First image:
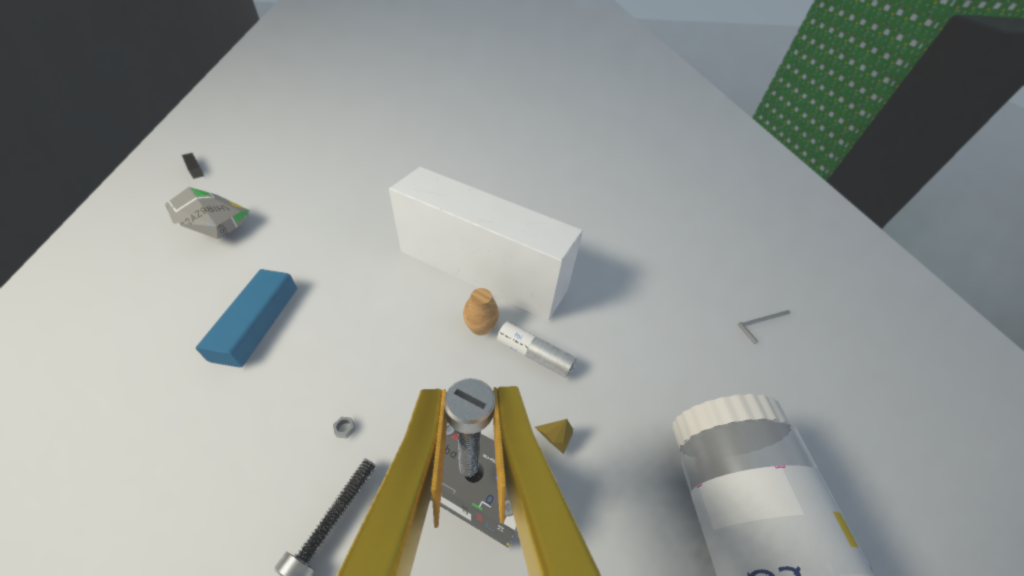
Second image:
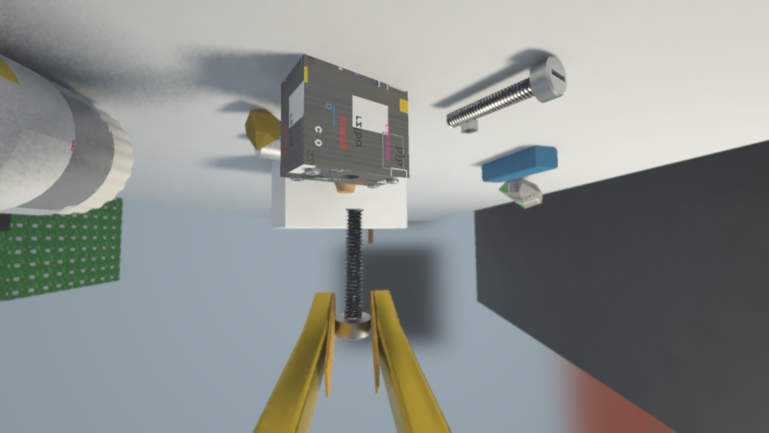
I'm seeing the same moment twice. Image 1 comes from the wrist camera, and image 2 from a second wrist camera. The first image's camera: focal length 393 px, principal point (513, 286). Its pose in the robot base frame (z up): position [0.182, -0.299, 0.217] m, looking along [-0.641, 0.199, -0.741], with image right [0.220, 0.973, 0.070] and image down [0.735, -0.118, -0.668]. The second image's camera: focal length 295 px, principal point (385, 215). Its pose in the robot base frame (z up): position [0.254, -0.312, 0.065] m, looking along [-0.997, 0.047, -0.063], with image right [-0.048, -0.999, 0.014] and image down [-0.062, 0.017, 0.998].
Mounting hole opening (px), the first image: (473, 471)
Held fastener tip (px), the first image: (468, 466)
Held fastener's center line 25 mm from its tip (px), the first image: (469, 438)
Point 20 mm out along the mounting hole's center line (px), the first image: (473, 455)
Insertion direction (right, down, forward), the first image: [-0.07, 0.67, 0.74]
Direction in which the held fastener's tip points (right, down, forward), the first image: [-0.09, 0.71, 0.70]
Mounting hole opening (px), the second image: (349, 176)
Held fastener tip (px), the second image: (354, 208)
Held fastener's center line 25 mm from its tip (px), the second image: (353, 268)
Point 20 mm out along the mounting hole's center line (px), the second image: (349, 223)
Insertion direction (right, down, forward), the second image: [-0.01, -1.00, 0.06]
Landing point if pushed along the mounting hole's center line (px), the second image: (354, 175)
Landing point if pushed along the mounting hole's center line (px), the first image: (469, 477)
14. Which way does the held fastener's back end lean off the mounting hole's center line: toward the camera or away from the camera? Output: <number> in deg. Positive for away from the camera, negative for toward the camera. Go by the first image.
+3
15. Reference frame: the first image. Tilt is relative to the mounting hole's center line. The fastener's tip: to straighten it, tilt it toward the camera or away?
Away, by 3°.
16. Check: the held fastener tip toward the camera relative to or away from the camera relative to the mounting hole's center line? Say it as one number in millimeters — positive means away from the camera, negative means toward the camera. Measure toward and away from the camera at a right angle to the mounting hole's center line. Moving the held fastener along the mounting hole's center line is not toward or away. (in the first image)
-2.1
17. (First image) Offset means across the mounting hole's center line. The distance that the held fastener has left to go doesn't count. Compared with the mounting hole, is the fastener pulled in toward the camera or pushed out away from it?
Pulled in
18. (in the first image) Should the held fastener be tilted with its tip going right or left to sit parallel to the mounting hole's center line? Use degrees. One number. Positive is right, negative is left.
+1
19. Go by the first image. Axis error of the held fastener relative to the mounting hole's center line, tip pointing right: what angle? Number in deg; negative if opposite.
-1
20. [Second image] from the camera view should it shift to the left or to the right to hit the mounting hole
to the left
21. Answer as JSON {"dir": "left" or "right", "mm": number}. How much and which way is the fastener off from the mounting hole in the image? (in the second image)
{"dir": "right", "mm": 2.0}
